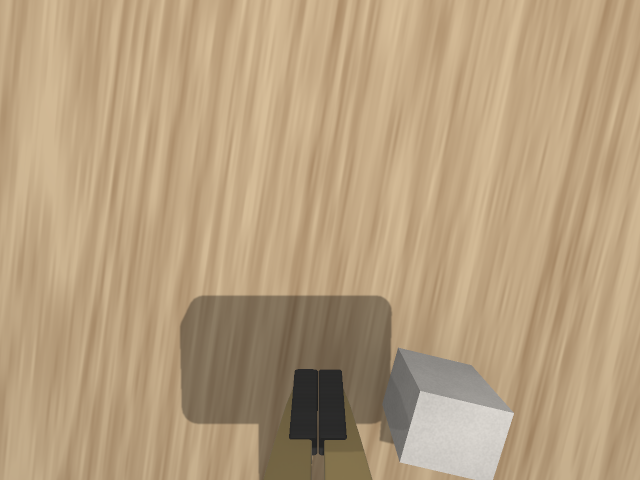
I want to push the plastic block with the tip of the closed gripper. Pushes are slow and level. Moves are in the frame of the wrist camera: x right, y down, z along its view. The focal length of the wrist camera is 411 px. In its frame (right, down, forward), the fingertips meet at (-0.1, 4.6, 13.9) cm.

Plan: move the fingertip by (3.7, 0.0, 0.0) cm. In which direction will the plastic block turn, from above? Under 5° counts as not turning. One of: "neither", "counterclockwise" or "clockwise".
clockwise

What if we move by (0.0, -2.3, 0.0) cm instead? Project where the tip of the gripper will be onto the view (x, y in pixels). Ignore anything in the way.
(318, 308)

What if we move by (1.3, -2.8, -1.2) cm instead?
(359, 299)

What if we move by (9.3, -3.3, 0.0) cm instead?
(593, 280)

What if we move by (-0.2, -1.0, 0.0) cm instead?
(311, 348)
